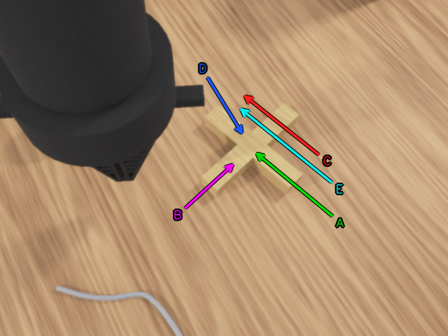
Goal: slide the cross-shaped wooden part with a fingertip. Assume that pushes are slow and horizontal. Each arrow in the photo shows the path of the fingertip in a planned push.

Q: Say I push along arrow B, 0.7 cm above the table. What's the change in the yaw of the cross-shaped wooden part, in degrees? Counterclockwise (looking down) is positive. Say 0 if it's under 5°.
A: 0
